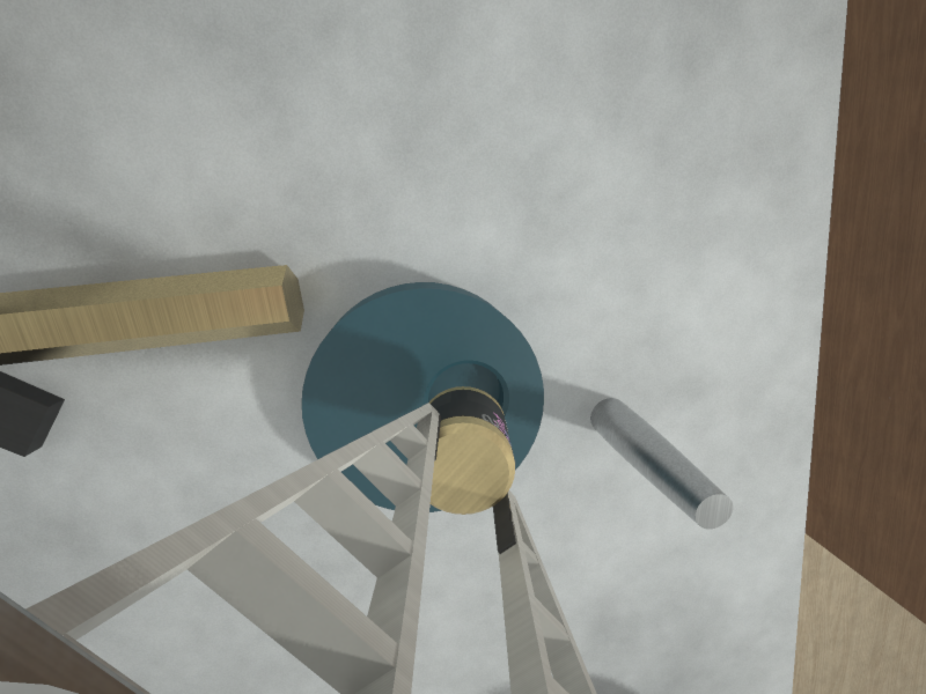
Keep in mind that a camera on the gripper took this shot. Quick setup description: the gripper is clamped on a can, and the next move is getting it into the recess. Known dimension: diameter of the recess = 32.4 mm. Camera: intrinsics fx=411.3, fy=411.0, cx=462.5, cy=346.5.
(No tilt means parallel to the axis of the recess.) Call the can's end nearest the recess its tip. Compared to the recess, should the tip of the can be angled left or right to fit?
Left.

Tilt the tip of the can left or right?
Left

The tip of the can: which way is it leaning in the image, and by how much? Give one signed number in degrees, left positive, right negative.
-7°

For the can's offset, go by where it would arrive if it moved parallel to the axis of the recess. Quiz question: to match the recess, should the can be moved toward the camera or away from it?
Away from it

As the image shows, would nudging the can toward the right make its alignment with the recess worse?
No

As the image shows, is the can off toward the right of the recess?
No
